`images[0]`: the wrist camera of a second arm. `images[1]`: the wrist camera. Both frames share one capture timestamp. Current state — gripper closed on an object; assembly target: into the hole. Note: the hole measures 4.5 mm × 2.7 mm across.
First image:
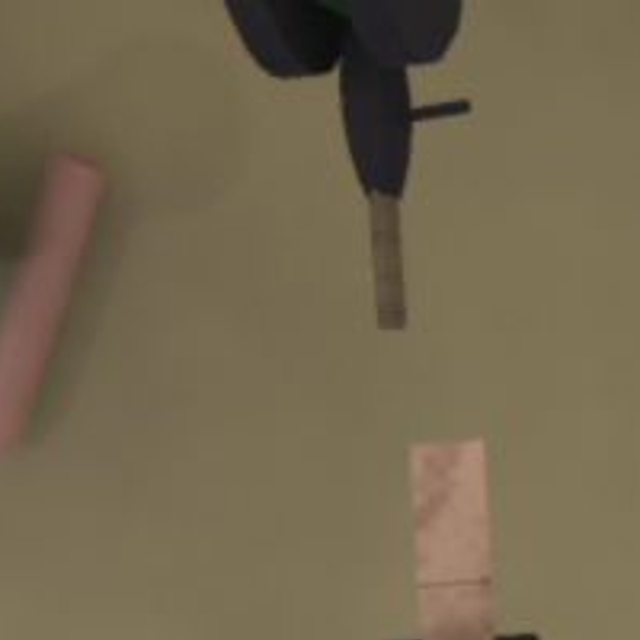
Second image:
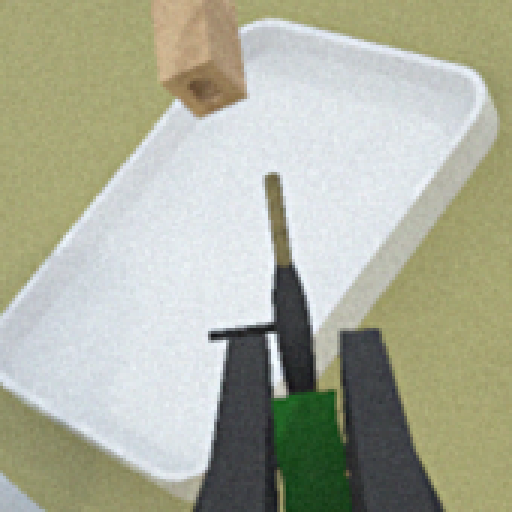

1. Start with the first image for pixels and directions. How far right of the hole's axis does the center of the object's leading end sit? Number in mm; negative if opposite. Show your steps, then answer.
Tip at [392, 328], hole at [446, 443]
Gap along the axis ≈ 11.6 mm
Pushed straight in, it lands at [400, 446]
Its miss has a component of 45.4 px left
Scale that way ≈ 9.97 px/mm
Offset = 45.4 / 9.97 = 4.6 mm
Answer: -4.6
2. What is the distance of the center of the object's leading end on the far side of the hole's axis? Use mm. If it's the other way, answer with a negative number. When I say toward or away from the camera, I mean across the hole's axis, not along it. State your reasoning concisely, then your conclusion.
The first image: tip at [392, 328], hole at [446, 443]
The second image: tip at [272, 181], hole at [204, 91]
Let g be the gap along the axis, d the offset away from the first image's camera, and s the offset to the right in the first image
s ≈ -4.6 mm
In the first image it looks 11.6 mm out along the axis: 1.0 g - 0.02 d = 11.6
In the second image it looks 11.0 mm out along the axis: 0.8 g + 0.53 d + 0.28 s = 11.0
Solving: g = 11.7 mm, d = 5.5 mm
Answer: +5.5
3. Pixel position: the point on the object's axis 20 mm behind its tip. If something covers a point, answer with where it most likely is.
[377, 113]
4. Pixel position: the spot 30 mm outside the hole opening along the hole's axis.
[425, 115]
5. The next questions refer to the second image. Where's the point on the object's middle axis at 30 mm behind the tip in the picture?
[305, 411]
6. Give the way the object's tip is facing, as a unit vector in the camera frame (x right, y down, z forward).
[-0.14, -0.92, 0.37]
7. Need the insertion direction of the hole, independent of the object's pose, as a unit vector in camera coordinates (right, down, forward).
[-0.14, -0.92, 0.36]
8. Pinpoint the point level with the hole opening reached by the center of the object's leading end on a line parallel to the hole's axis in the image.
[260, 99]
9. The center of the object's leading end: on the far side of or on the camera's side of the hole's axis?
Far side
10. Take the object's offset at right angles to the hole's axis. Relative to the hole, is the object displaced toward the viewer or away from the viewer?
Away from the viewer
